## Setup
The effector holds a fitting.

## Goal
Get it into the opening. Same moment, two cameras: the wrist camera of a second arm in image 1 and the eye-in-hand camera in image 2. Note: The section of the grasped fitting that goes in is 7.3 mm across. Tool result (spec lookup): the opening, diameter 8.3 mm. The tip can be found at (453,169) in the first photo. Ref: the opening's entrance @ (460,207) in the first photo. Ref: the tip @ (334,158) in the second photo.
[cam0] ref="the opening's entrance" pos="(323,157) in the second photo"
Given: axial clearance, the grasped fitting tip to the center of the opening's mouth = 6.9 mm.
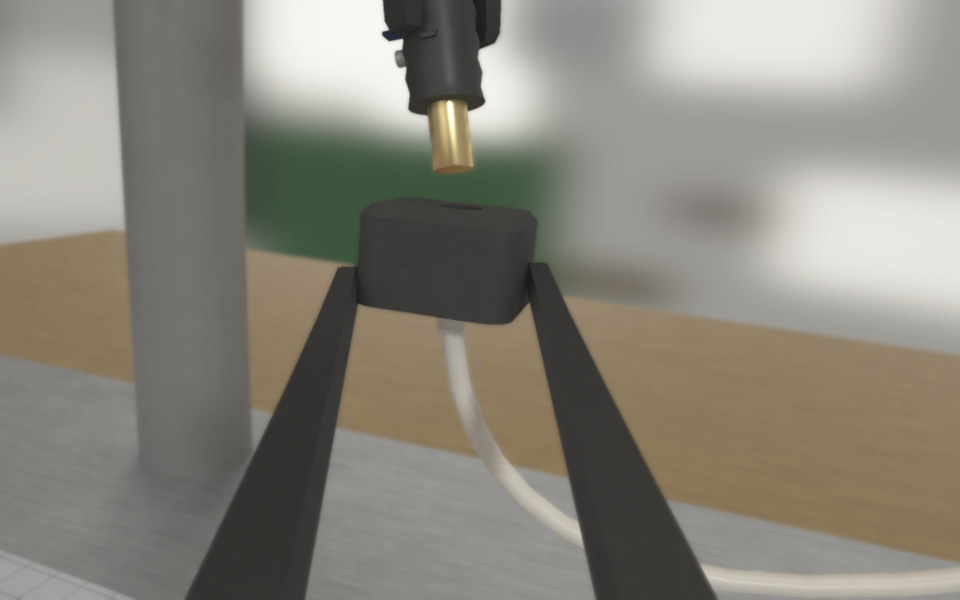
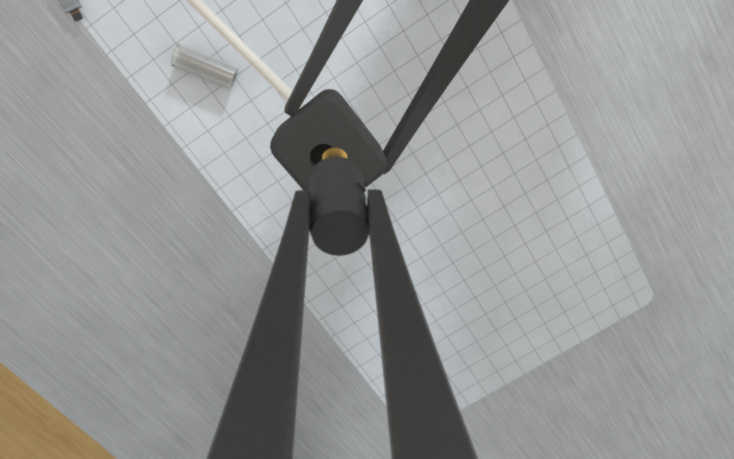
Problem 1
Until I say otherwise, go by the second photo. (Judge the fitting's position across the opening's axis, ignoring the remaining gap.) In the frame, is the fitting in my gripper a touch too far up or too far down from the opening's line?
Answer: up
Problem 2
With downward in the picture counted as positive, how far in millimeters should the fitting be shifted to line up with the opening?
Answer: +1 mm
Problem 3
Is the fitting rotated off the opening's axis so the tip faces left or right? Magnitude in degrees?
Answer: left, 1°
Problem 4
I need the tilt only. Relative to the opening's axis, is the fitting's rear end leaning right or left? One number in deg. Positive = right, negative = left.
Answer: 1
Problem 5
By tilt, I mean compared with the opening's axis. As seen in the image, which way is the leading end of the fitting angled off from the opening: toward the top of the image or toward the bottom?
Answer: top
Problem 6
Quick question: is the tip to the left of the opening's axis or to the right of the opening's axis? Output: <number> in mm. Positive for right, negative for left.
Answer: 3
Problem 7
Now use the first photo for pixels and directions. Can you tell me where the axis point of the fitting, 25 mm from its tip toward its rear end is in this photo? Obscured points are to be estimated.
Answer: (439,29)
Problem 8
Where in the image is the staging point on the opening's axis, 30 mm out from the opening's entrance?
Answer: (474,36)
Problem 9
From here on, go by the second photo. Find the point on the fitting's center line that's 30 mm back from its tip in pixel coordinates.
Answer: (339,221)
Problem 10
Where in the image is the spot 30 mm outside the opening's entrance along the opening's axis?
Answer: (322,186)
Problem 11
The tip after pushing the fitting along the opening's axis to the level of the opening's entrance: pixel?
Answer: (334,153)
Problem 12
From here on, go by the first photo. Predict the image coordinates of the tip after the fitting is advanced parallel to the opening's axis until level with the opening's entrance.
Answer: (450,207)
